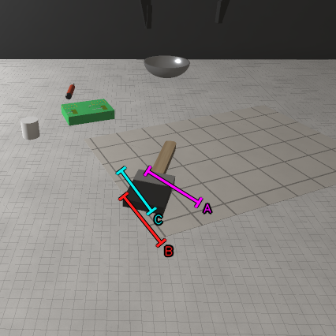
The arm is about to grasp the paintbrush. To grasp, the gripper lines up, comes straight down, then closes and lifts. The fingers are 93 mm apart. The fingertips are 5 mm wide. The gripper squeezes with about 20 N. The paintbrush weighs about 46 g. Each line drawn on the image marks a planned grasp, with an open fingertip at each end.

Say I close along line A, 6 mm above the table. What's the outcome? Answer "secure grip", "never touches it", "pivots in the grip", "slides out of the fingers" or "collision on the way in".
secure grip
